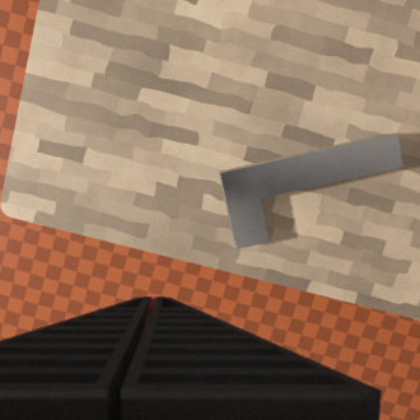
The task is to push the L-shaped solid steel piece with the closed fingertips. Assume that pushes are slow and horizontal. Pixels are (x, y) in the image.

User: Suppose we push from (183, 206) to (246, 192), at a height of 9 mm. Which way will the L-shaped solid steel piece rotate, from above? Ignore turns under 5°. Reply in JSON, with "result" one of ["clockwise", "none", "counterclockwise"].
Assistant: {"result": "none"}
